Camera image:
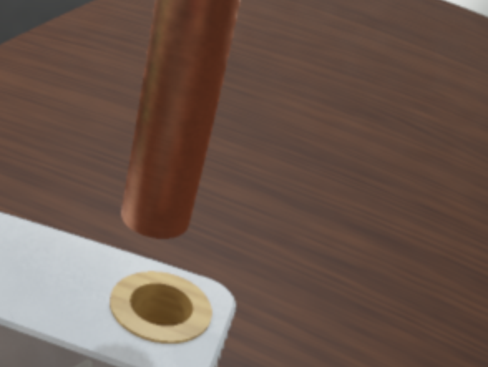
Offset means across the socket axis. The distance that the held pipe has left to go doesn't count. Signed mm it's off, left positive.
5.9 mm
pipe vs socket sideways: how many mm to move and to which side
5.9 mm, right
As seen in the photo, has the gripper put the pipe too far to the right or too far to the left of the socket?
It has put it too far to the left.
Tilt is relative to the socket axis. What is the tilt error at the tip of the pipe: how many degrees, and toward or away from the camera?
2.1° away from the camera
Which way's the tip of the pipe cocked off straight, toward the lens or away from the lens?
Away
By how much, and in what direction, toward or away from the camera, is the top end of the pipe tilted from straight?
2.1° toward the camera
